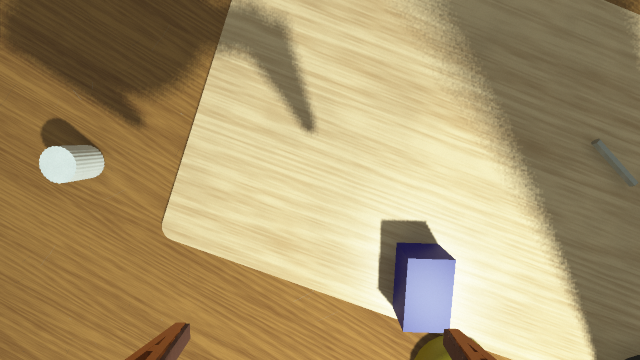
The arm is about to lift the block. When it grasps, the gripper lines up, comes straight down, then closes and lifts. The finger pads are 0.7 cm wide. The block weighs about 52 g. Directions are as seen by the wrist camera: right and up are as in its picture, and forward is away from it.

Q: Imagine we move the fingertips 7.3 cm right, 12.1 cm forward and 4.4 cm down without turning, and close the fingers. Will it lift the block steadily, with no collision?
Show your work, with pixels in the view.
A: Open fingertips: (349, 313) and (476, 316)
Their height above the table: 1.1 cm
Way in: clear.
The fingers overlap it by 2.2 cm from their tips.
Width at the pads: 3.1 cm
Once gripped, the pads press on it head-on.
Weight: about 52 g
Center of mass: (421, 285), 2.6 cm horizontally from the middle of where it's gripped
The pads can hold that.
Answer: Yes
